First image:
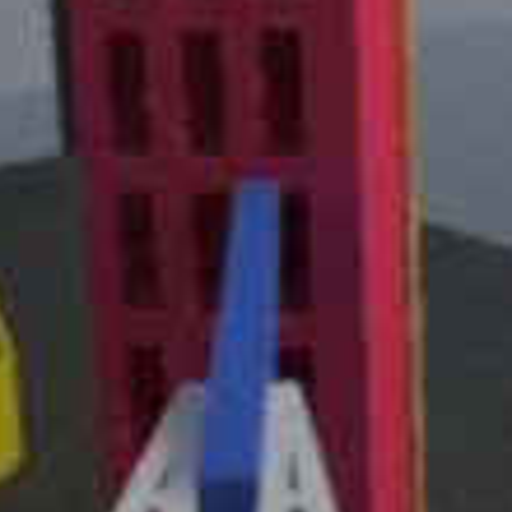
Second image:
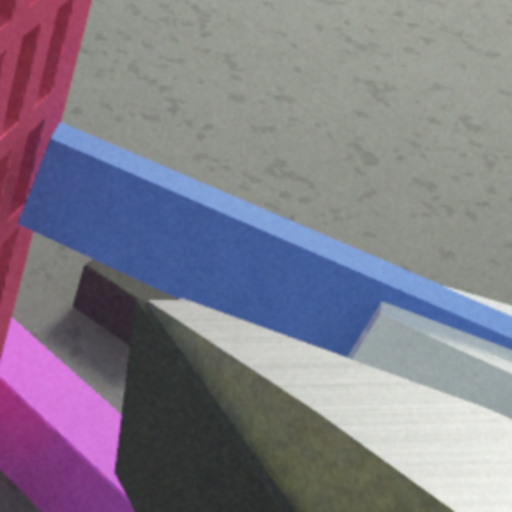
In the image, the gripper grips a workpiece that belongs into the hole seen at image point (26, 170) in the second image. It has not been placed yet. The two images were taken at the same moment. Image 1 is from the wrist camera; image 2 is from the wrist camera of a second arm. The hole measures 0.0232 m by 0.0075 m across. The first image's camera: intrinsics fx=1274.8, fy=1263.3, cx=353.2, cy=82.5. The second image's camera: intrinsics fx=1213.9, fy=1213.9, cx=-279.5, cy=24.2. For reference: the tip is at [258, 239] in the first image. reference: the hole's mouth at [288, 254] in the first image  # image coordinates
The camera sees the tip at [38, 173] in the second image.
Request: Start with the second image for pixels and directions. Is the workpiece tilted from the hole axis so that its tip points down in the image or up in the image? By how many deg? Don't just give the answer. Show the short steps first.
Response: Tip at [38, 173]
50 mm back along its center line: [286, 284]
If it were straight, that would be at [283, 293]
The difference has a component of 9.2 px up in the image
At about 5.34 px/mm, that's 9.2 / 5.34 = 1.7 mm
Its tail end leans asin(1.7 / 50) = 2° that way, so its tip points down in the image
=> 2° down

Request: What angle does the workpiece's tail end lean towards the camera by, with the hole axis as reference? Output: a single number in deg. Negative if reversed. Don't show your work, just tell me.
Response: -11

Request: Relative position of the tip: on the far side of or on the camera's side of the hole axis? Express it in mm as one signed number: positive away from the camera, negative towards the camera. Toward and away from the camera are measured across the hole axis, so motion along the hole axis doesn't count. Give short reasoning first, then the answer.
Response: The second image: tip at [38, 173], hole at [26, 170]
The first image: tip at [258, 239], hole at [288, 254]
Let g be the gap along the axis, d the offset away from the second image's camera, and s the offset downward in the second image
s ≈ -0.5 mm
In the second image it looks 2.3 mm out along the axis: 0.96 g + 0.27 d = 2.3
In the first image it looks -5.9 mm across the axis (right is positive): 0.99 d - 0.11 s = -5.9
Solving: g = 4.1 mm, d = -6.0 mm
=> -6.0
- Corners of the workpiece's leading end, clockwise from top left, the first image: [238, 180], [278, 180], [277, 297], [238, 297]
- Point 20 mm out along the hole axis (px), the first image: [265, 292]
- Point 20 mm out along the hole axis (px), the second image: [115, 213]
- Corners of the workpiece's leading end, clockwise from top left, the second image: [59, 121], [26, 206], [17, 223], [50, 137]
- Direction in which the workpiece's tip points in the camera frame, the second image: [-0.86, -0.38, 0.35]
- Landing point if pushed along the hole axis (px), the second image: [20, 164]
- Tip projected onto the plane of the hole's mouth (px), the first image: [263, 233]

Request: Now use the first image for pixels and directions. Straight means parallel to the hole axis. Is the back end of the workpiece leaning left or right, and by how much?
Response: Right, 10°

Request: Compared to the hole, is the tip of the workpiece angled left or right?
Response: Left.
